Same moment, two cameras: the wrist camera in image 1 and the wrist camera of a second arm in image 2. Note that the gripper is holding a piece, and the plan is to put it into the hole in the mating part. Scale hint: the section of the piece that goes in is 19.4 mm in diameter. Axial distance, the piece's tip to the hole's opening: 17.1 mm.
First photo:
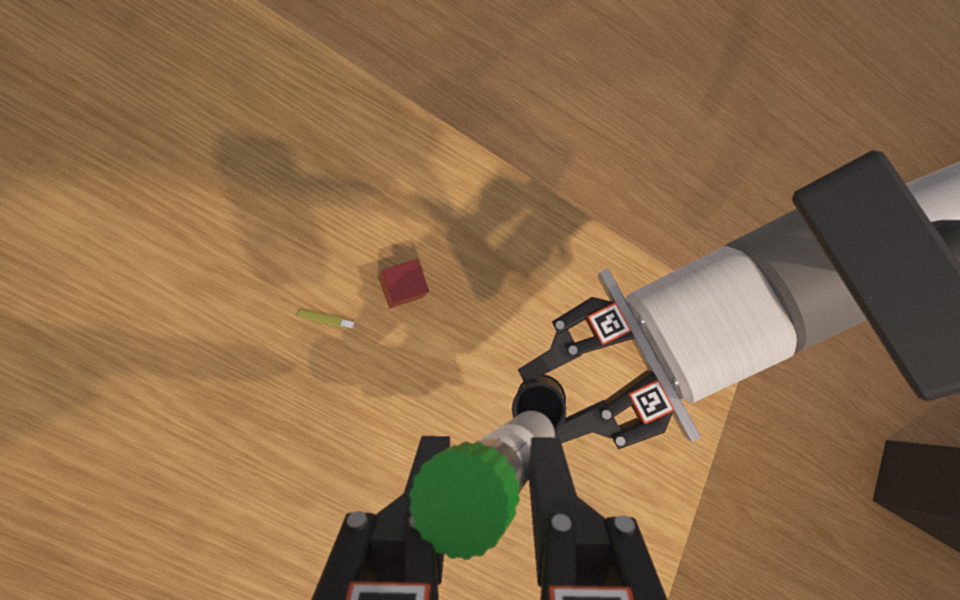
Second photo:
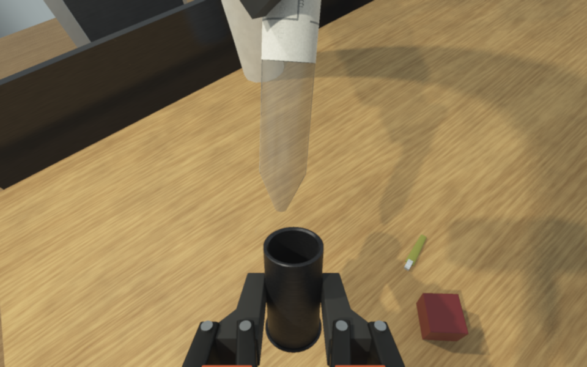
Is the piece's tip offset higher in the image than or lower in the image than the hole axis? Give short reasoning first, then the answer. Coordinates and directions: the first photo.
Tip at (538, 427), hole at (538, 409)
Gap along the axis ≈ 17.1 mm
Pushed straight in, it lands at (539, 422)
Its miss has a component of 12.5 px down in the image
Scale that way ≈ 2.03 px/mm
Offset = 12.5 / 2.03 = 6.2 mm
So: lower
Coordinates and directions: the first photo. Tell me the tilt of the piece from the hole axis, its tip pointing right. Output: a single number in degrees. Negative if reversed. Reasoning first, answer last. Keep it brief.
Tip at (538, 427)
50 mm back along its center line: (517, 447)
If it were straight, that would be at (534, 449)
The difference has a component of 17.7 px left
At about 2.74 px/mm, that's 17.7 / 2.74 = 6.5 mm
Its back end leans asin(6.5 / 50) = 7° that way, so its tip points right
So: 7
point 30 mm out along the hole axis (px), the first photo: (537, 418)
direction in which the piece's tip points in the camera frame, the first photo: [0.27, 0.11, 0.96]
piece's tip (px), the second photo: (280, 209)
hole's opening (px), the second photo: (293, 244)
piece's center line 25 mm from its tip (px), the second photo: (283, 153)
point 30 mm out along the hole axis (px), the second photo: (293, 186)
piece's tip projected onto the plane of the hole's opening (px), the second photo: (281, 240)
